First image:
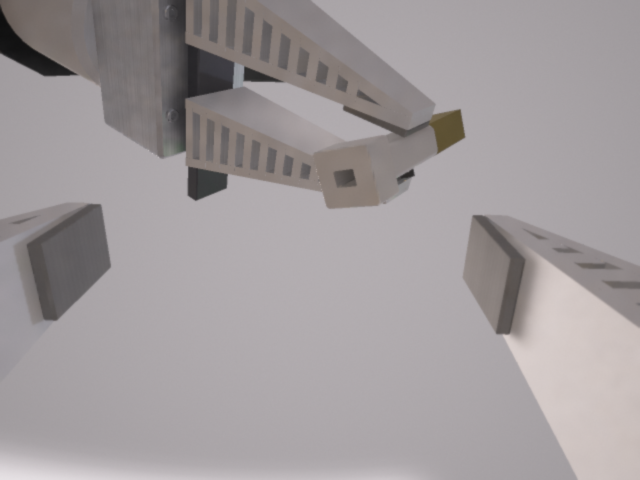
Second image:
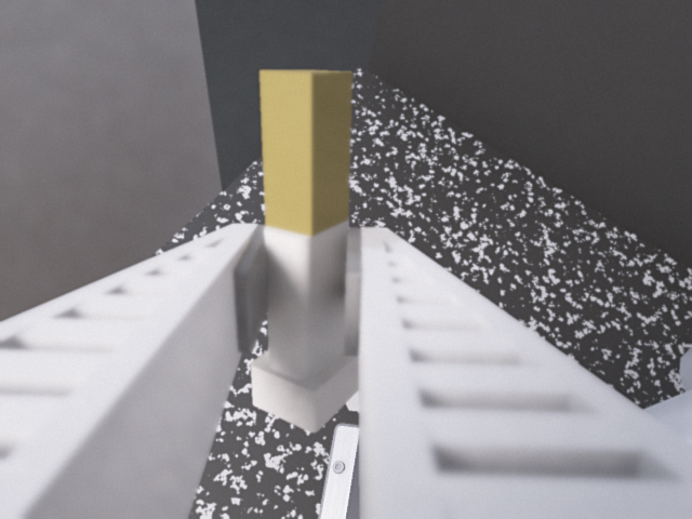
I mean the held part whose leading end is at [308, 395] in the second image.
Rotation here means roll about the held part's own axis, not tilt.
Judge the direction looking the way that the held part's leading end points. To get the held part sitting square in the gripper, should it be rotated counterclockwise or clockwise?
counterclockwise
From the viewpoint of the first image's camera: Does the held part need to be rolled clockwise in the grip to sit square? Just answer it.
yes
